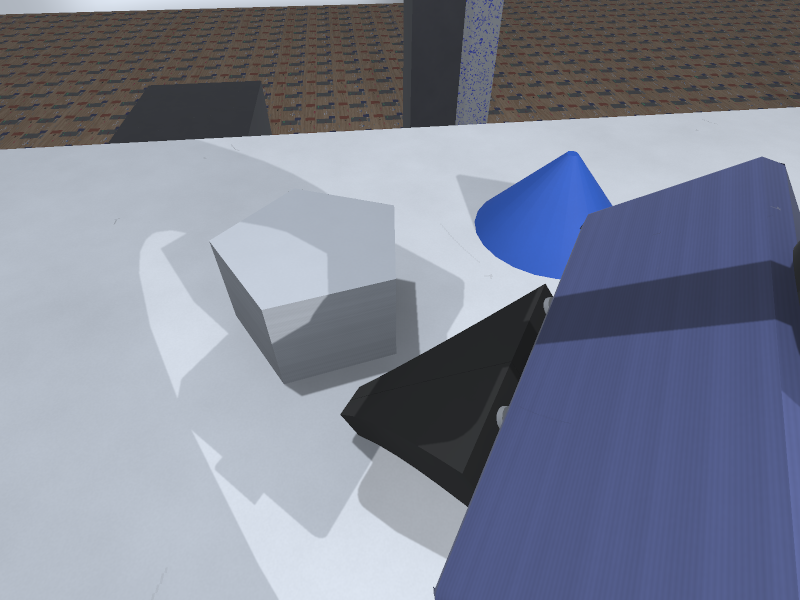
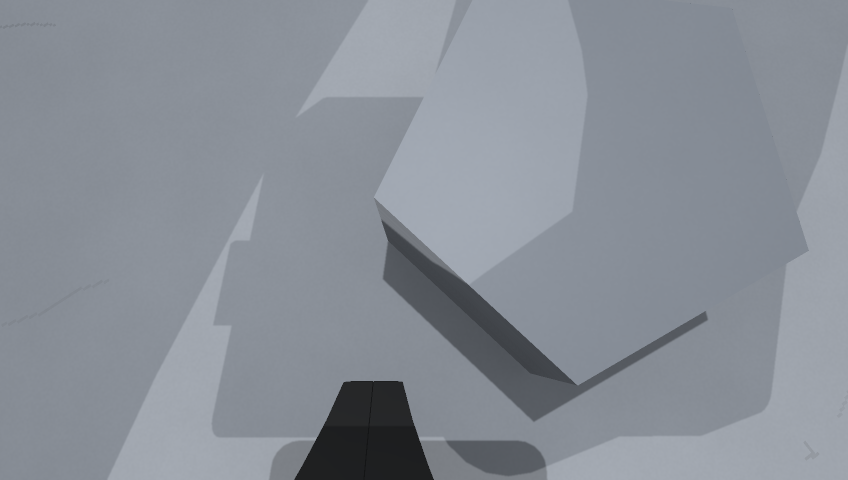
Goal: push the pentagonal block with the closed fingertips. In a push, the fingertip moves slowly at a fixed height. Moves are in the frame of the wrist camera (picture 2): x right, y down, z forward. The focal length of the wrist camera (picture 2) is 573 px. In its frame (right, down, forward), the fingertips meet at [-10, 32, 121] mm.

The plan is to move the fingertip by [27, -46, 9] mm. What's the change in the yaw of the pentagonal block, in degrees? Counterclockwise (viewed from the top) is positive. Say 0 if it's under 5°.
-22
